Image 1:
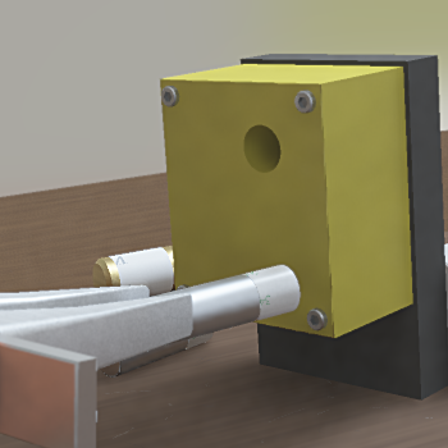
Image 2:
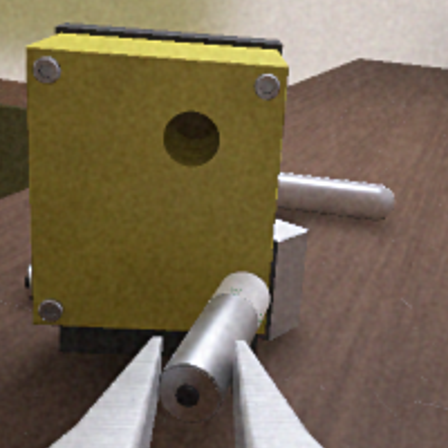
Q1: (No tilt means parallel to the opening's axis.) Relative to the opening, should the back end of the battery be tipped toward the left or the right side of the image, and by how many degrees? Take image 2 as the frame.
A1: Toward the right side, 15 degrees

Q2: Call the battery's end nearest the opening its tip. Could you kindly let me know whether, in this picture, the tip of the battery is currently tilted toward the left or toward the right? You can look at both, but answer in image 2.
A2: The tip is tilted toward the right.

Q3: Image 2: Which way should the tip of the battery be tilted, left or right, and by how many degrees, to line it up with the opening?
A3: Left, 15 degrees

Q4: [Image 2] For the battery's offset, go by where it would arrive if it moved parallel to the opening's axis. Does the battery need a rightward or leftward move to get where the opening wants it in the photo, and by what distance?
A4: Leftward, 15 mm

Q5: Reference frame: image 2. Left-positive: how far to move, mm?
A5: 15 mm

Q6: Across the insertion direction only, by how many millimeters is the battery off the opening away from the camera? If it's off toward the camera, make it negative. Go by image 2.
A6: +41 mm

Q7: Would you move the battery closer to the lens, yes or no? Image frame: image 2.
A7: Yes

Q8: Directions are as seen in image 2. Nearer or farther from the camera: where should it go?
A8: nearer
